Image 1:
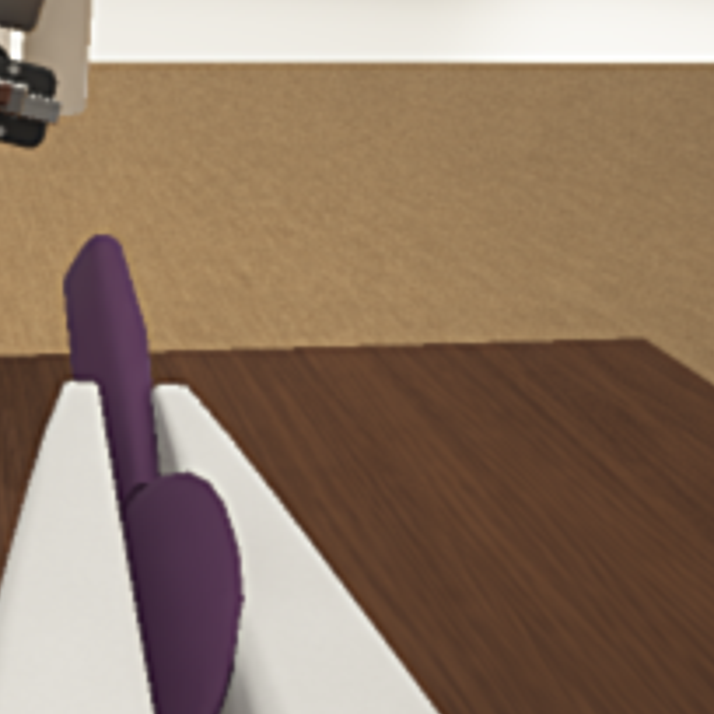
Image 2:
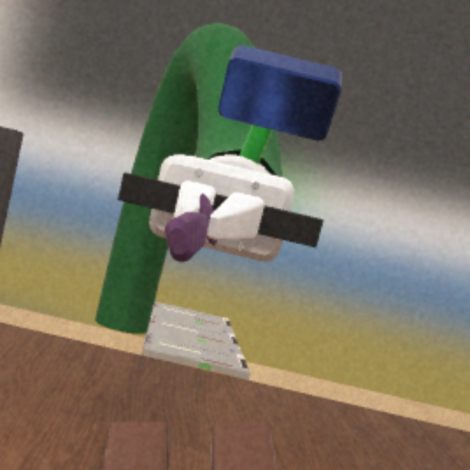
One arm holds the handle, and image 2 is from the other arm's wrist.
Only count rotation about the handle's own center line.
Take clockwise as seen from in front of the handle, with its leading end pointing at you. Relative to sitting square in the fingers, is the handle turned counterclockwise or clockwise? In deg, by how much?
Counterclockwise, 27 degrees
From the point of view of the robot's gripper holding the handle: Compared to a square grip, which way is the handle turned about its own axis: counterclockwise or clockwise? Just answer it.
Clockwise
